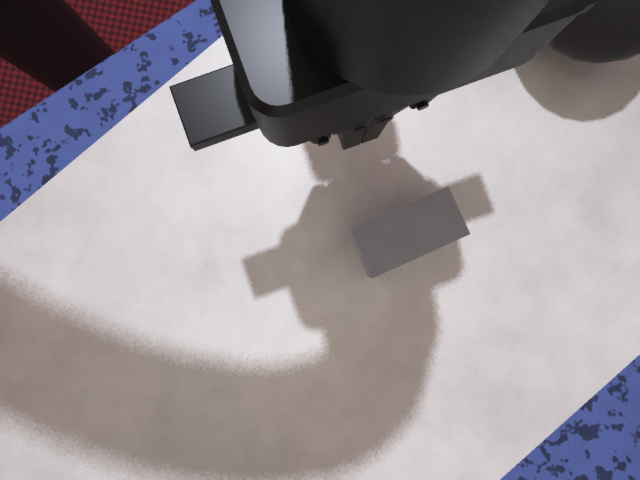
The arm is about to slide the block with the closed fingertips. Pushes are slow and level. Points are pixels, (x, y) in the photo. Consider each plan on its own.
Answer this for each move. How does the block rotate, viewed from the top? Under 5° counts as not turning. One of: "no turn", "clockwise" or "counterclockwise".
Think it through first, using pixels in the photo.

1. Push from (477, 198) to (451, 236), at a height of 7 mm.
Center of mass: (406, 233)
Looking along the push, its line passes 19 mm left of the center of mass.
Pushing on the left turns it clockwise.
Answer: clockwise

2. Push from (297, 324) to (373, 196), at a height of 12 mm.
Center of mass: (406, 233)
Looking along the push, its line passes 22 mm left of the center of mass.
Pushing on the left turns it clockwise.
Answer: clockwise

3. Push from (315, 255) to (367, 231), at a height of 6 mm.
Center of mass: (406, 233)
Looking along the push, its line passes 8 mm left of the center of mass.
Pushing on the left turns it clockwise.
Answer: clockwise
